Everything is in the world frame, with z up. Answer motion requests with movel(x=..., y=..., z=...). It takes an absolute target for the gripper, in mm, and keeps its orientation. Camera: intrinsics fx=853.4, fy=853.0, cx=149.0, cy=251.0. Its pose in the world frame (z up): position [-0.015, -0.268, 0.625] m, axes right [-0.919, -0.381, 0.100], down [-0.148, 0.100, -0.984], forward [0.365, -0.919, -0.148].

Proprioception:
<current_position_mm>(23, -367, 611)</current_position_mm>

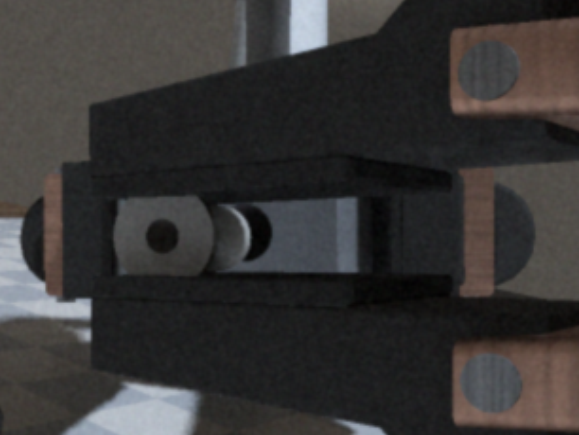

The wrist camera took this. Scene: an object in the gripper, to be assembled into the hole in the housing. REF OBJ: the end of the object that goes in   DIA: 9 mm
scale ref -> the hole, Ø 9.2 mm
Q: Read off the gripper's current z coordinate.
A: 611
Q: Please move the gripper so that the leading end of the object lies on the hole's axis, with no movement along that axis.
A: movel(x=24, y=-367, z=612)
